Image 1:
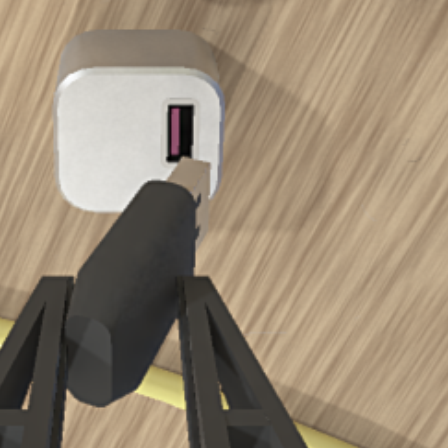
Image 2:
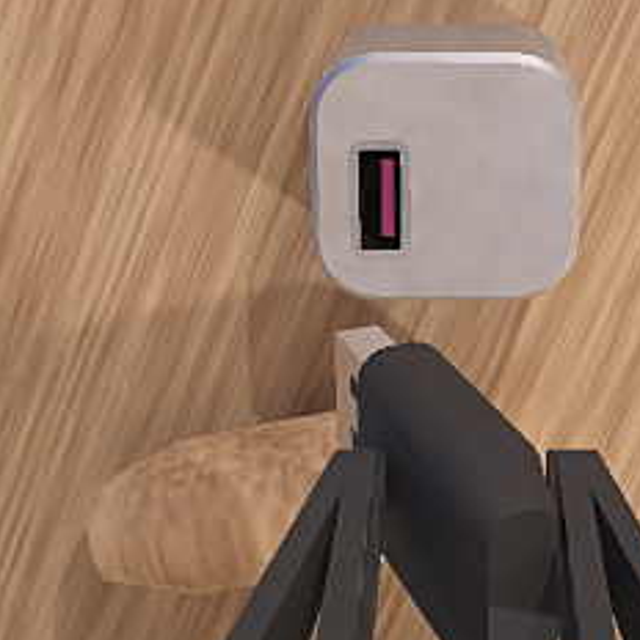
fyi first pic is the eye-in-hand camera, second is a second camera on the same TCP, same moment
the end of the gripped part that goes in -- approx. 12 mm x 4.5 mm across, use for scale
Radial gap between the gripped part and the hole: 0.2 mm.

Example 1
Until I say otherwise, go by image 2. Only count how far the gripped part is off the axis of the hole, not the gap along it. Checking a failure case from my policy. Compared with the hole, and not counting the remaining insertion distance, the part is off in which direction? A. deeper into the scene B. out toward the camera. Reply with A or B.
A
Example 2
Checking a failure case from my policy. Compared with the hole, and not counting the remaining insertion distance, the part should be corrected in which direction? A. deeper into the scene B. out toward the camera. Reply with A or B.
B
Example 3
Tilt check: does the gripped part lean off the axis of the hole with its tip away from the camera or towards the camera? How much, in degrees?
Away, 4.8°
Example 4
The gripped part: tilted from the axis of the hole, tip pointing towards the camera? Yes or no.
No
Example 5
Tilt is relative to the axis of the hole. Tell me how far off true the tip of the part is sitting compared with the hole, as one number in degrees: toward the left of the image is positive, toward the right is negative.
21.9°
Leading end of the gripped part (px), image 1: (195, 193)
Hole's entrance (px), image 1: (180, 133)
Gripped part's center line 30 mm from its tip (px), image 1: (117, 316)
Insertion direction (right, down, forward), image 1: [0.00, -0.36, 0.93]
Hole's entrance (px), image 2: (380, 200)
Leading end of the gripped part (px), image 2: (357, 385)
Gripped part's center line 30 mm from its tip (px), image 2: (478, 533)
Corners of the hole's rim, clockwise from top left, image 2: (358, 149), (400, 149), (401, 250), (359, 250)
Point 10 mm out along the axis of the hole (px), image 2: (374, 227)
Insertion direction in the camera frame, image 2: [0.00, -0.20, 0.98]
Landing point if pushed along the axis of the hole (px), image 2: (378, 263)
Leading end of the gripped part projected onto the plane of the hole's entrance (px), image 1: (182, 95)
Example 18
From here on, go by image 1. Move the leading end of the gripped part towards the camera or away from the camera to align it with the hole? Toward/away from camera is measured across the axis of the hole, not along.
Away
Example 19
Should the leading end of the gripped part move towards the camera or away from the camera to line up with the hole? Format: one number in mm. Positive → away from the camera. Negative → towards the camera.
+7.9
